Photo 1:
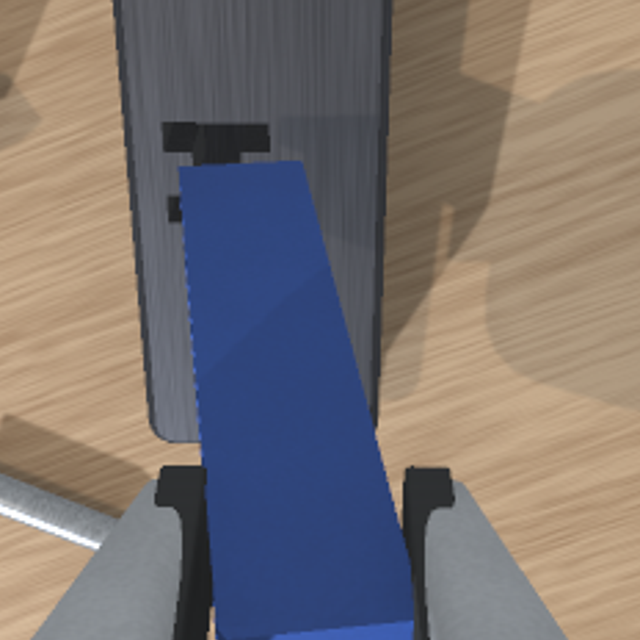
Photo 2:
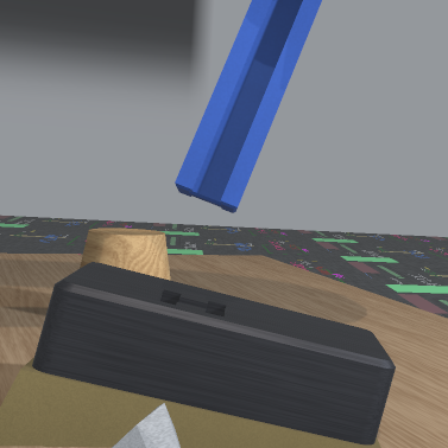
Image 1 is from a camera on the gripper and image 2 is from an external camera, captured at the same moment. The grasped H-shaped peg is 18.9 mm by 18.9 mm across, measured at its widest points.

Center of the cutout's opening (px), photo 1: [217, 173]
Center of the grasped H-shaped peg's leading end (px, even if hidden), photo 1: [241, 215]
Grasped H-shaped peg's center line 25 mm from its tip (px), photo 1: [256, 303]
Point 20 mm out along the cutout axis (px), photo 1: [208, 217]
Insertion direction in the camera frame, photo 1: [0.00, -0.51, 0.86]
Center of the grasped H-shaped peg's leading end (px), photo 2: [205, 200]
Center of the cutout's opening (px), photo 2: [192, 302]
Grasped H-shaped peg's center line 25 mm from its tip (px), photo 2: [237, 124]
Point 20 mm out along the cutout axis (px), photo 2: [211, 236]
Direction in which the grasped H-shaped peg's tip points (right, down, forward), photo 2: [-0.35, 0.92, -0.15]
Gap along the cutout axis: 29 mm
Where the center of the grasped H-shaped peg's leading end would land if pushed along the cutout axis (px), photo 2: [179, 295]
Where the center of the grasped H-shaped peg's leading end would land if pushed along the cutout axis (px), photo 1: [251, 150]
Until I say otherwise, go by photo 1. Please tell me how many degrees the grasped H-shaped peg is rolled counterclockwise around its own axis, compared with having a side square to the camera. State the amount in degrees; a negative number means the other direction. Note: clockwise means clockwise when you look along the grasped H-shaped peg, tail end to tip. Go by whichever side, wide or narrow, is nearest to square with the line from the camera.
-7
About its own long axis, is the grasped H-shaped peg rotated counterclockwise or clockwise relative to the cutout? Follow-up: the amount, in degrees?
0°
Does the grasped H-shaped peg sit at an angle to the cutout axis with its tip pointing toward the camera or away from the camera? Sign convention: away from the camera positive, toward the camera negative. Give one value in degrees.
-5
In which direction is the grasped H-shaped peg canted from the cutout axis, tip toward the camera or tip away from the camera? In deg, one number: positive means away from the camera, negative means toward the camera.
-5
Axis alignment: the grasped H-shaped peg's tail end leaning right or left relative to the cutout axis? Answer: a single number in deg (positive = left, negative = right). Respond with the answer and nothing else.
-9
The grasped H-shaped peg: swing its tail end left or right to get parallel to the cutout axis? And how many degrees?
Left, 9°
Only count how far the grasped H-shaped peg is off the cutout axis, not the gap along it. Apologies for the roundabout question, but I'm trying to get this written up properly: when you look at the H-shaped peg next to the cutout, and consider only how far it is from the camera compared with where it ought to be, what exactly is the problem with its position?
It's too close to the camera
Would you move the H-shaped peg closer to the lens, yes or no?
No
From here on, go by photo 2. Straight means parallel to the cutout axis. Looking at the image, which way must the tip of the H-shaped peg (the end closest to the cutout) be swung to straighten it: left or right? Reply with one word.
right
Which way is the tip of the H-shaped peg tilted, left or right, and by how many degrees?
Left, 7 degrees
